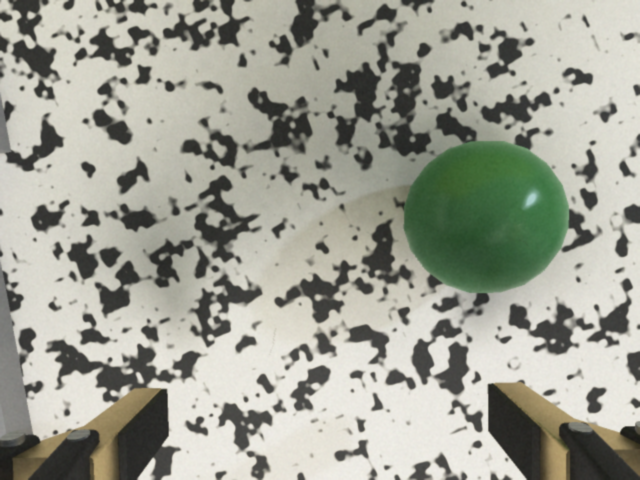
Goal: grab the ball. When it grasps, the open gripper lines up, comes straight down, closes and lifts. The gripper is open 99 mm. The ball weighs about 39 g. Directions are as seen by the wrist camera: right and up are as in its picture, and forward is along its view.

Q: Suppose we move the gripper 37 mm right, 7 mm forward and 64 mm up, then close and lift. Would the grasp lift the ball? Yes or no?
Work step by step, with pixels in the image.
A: Open fingertips: (289, 207) and (592, 201)
Their height above the table: 27 mm
Way in: clear.
The fingers overlap it by 23 mm from their tips.
Width at the pads: 48 mm
Once gripped, the pads press on it about 10° from head-on.
Weight: about 39 g
Center of mass: (480, 217), 4 mm horizontally from the middle of where it's gripped
The pads can hold that.
Answer: Yes
